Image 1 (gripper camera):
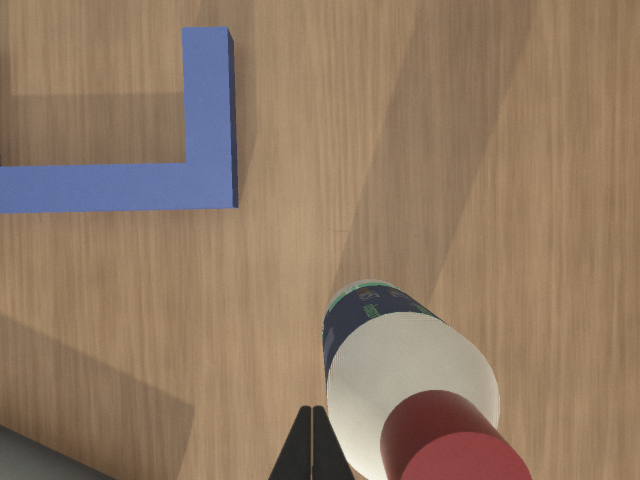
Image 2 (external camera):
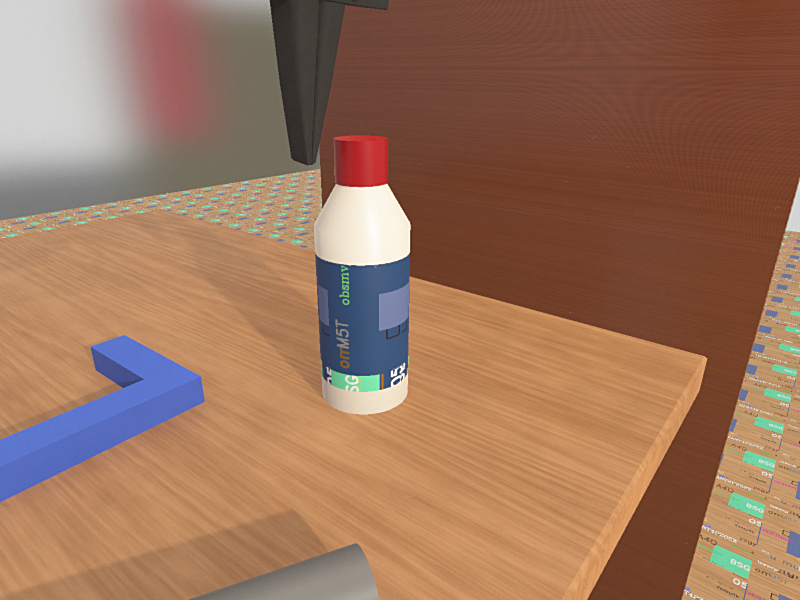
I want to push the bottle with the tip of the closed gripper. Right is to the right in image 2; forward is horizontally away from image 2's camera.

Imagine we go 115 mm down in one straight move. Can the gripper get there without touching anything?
No
